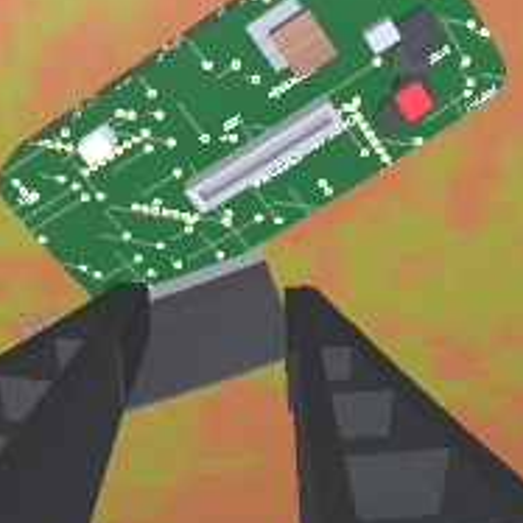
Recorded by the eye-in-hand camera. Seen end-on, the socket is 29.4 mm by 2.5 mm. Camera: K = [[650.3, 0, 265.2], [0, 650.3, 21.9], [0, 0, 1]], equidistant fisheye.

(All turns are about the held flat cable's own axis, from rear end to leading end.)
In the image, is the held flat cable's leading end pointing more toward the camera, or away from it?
away
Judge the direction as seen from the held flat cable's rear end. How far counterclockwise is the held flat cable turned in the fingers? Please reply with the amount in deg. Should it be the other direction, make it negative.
19
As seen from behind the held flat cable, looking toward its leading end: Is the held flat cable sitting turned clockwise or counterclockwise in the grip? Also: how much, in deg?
19 degrees counterclockwise
